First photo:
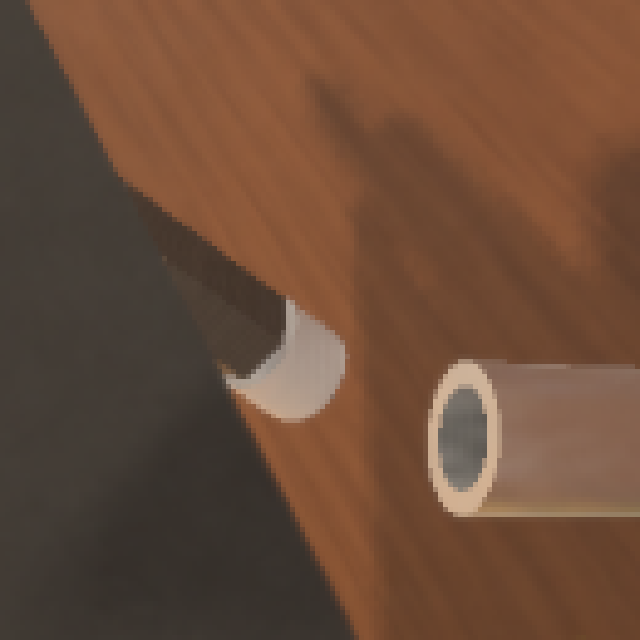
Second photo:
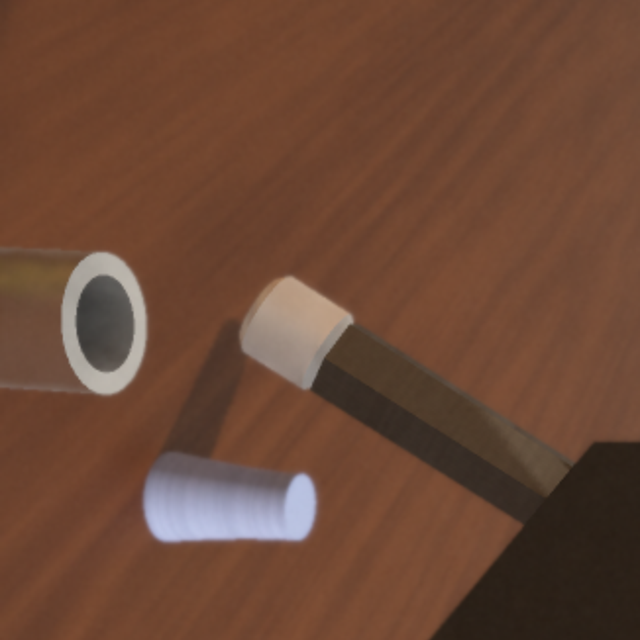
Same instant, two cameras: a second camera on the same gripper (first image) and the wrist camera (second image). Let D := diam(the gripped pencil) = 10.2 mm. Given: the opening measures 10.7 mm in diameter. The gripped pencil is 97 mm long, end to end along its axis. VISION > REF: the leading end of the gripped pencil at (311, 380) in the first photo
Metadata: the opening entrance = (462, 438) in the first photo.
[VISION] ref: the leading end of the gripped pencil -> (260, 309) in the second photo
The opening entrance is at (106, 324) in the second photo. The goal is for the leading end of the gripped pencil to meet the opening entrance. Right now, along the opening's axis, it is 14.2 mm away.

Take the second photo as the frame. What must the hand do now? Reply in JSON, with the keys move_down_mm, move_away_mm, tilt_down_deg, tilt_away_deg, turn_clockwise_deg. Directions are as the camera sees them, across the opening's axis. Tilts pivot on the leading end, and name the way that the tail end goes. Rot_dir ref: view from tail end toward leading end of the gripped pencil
{"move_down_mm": 2.6, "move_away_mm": -7.5, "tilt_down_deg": -30, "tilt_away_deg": -12, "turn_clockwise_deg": 0}
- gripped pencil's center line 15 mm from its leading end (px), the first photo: (213, 310)
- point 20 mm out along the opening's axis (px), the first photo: (277, 433)
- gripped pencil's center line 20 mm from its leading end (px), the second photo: (412, 406)
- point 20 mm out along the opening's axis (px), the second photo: (276, 334)
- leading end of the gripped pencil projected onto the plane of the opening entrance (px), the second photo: (145, 303)
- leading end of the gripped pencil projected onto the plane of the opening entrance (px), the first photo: (438, 385)
